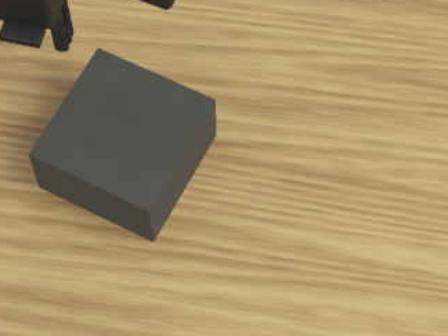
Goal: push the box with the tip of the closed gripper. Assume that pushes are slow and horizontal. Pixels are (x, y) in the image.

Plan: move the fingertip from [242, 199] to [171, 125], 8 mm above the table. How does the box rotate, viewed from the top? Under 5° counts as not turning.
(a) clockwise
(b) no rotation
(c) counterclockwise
c
